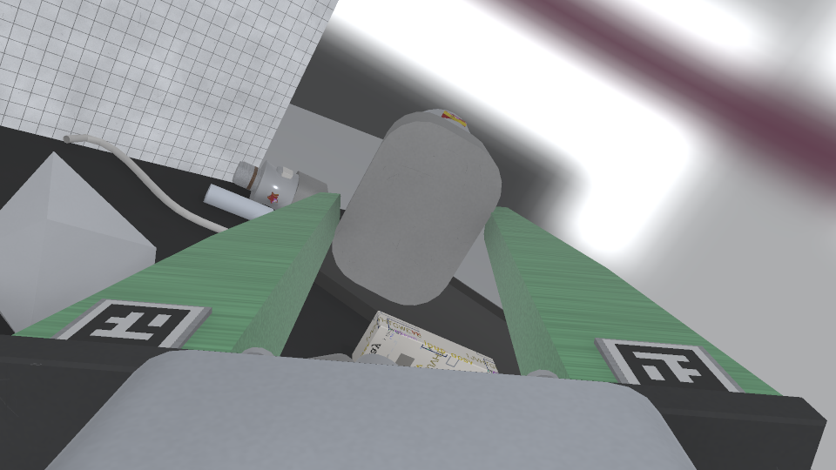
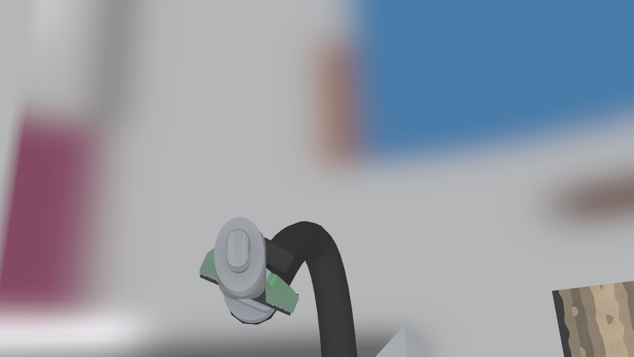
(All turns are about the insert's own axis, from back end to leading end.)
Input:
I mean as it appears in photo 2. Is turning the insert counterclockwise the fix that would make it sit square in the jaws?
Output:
no
